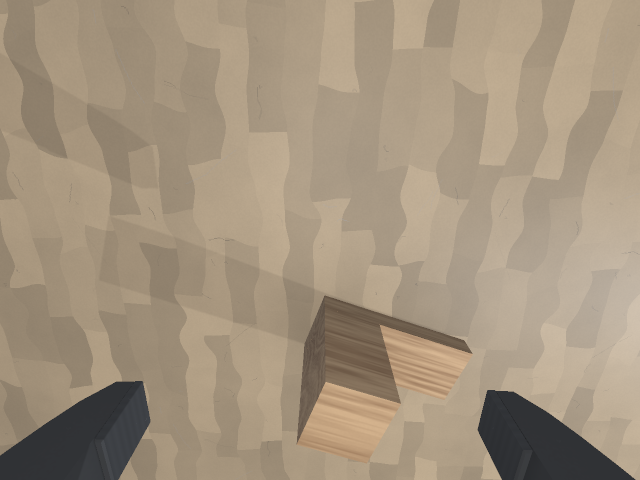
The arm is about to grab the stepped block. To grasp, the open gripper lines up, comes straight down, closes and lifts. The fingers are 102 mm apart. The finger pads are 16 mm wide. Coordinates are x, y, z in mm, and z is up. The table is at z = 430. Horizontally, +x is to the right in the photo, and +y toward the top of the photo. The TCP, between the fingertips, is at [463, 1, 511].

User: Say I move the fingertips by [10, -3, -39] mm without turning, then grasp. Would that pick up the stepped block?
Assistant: No.

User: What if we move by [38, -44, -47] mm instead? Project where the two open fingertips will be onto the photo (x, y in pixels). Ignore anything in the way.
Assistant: [290, 395] and [503, 401]

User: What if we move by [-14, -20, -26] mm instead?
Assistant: [152, 389] and [408, 395]
